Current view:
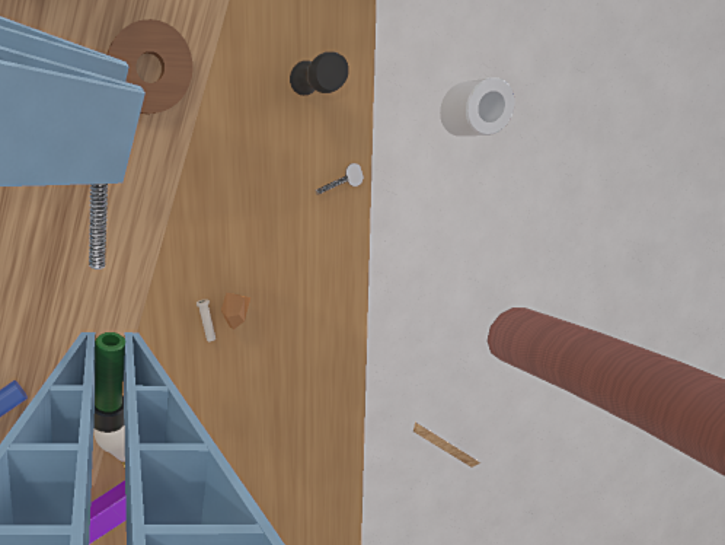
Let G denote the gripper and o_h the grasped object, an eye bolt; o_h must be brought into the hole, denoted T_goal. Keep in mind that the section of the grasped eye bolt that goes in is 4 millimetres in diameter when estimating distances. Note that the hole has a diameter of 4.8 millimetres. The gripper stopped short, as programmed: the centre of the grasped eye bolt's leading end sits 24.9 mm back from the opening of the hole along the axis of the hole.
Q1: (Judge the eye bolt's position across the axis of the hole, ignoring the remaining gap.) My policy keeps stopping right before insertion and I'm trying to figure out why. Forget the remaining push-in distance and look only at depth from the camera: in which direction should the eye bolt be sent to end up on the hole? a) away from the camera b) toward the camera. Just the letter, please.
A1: a
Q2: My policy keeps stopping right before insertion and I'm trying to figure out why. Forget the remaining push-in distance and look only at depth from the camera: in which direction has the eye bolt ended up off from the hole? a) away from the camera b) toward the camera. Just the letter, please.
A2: b
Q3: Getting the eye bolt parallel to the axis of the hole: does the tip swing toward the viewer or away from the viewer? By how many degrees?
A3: 0°
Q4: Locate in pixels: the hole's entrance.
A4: (110, 340)
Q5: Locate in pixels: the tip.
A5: (97, 265)
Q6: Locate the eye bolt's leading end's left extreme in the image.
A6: (88, 265)
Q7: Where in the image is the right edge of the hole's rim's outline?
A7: (119, 340)
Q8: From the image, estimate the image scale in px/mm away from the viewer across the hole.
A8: 2.4
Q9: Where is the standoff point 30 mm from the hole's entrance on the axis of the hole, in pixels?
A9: (115, 239)
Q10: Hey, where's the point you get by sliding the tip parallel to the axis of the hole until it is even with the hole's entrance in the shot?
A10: (95, 348)
